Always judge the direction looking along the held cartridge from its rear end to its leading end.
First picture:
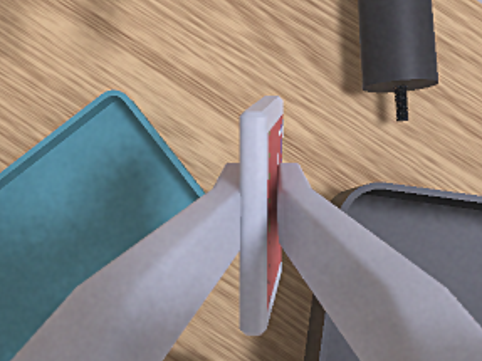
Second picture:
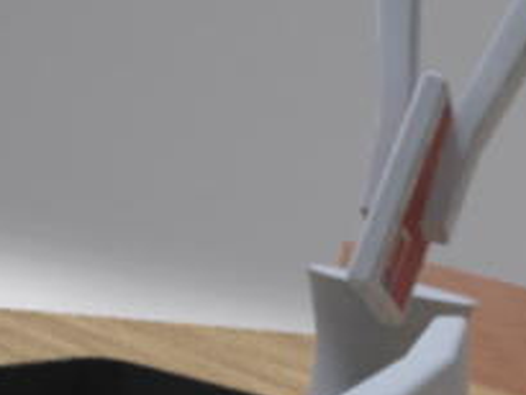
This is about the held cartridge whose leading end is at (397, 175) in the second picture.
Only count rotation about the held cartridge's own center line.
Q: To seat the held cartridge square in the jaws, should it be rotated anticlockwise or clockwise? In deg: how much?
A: 6° clockwise
